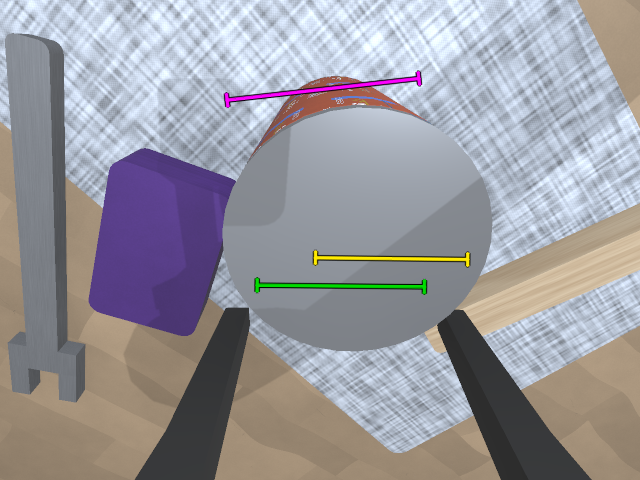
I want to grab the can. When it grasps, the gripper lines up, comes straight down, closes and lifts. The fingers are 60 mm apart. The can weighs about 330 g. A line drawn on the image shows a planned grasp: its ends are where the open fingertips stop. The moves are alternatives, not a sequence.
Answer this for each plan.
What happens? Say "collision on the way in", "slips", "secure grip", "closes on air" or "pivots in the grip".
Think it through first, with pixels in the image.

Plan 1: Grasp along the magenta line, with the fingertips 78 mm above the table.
Open fingertips: (227, 100) and (418, 78)
Way in: clear.
The fingers overlap it by 44 mm from their tips.
They meet a corner or a slope.
That's too steep for friction to hold.
Answer: slips

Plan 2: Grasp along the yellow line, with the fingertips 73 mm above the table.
Open fingertips: (315, 257) and (467, 259)
Way in: a finger hits the can at (315, 330).
Answer: collision on the way in
